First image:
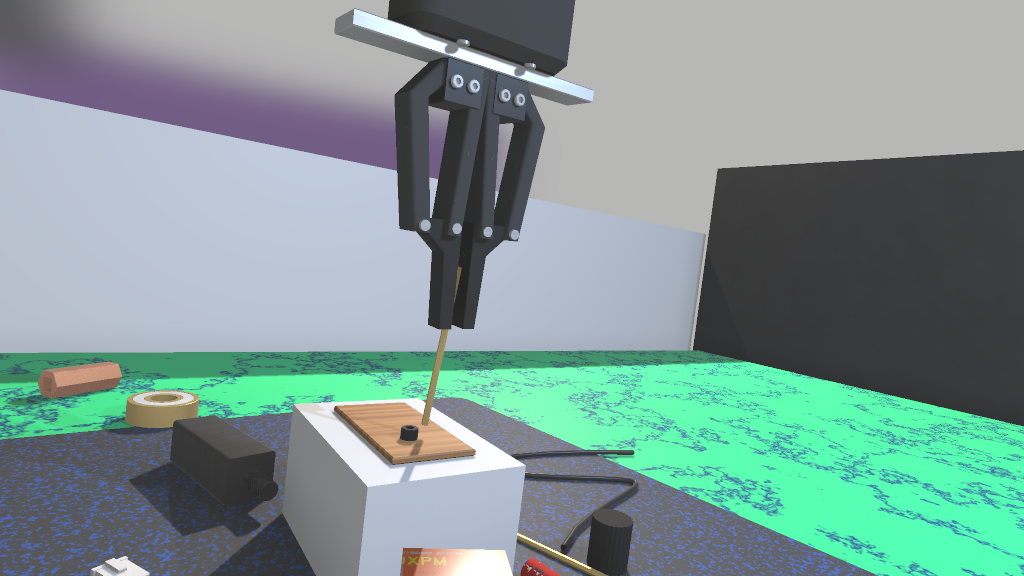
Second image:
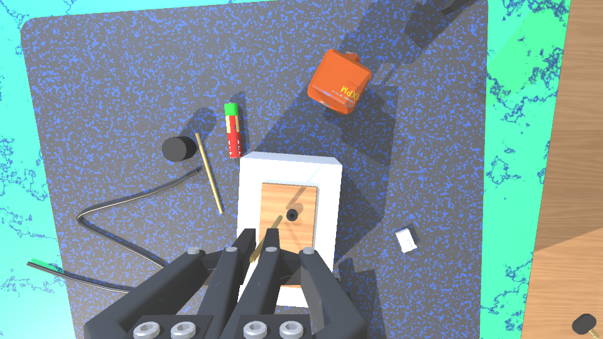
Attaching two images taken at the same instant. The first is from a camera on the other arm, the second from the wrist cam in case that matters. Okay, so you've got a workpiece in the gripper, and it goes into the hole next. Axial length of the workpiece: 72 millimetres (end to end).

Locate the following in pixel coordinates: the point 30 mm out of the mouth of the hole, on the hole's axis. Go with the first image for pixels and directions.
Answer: (417, 359)
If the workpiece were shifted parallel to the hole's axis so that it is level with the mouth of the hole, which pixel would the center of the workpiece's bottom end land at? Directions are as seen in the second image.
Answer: (280, 217)
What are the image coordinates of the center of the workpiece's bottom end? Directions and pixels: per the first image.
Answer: (424, 424)
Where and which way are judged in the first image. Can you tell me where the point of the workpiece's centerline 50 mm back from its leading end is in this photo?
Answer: (448, 314)
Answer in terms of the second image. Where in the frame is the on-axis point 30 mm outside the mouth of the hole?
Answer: (290, 230)
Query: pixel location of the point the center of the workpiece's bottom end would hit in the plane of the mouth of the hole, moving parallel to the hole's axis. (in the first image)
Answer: (424, 425)
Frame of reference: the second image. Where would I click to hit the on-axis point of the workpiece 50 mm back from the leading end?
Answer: (262, 243)
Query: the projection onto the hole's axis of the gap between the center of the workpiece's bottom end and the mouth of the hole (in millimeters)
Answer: 0 mm
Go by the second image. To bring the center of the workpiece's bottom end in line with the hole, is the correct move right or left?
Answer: Right
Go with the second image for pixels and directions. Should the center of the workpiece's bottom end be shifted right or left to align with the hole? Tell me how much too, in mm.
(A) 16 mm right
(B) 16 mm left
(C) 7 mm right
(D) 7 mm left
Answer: C
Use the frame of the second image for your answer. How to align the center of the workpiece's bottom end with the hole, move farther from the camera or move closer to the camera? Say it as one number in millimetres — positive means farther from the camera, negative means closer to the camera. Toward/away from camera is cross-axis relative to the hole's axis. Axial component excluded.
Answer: -2
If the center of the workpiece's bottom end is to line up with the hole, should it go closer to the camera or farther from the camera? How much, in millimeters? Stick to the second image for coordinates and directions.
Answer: Closer, 2 mm
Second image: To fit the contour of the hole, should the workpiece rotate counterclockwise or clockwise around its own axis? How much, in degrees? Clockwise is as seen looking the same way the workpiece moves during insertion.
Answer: Can't tell exactly from this view: somewhere between 54.0 degrees clockwise and 2.0 degrees clockwise. I'd look again from closer, or from another side.
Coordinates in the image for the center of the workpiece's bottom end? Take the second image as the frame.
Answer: (280, 217)
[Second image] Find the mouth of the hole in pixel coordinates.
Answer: (292, 216)
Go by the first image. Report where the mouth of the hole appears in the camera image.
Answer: (410, 427)
